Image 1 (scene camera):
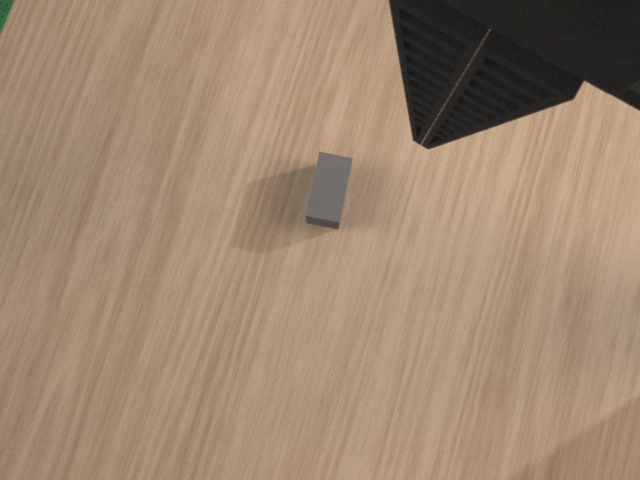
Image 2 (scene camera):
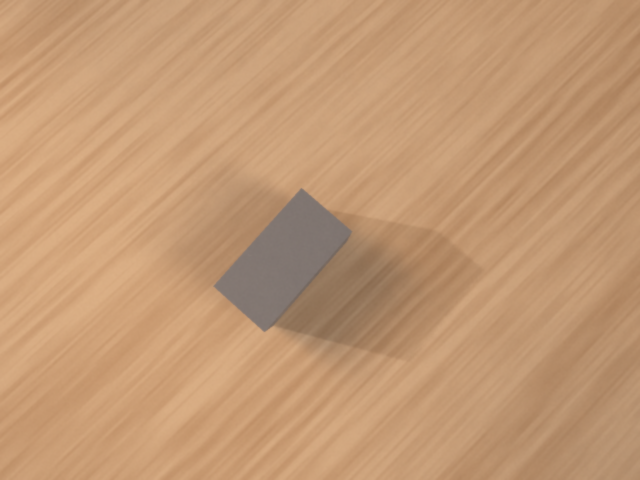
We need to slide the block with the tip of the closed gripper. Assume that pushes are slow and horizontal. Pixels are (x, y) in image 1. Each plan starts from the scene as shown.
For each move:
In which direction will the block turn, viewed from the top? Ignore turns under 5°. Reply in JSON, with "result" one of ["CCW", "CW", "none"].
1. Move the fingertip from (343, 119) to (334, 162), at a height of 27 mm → {"result": "none"}
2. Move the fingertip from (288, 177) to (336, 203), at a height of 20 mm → {"result": "CCW"}
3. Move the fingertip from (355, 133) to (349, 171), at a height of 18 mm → {"result": "CW"}
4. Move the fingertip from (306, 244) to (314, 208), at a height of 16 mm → {"result": "CW"}
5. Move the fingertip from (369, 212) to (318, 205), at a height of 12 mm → {"result": "CW"}
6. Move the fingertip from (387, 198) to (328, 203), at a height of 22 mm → {"result": "CW"}
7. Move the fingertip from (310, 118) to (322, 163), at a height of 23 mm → {"result": "none"}
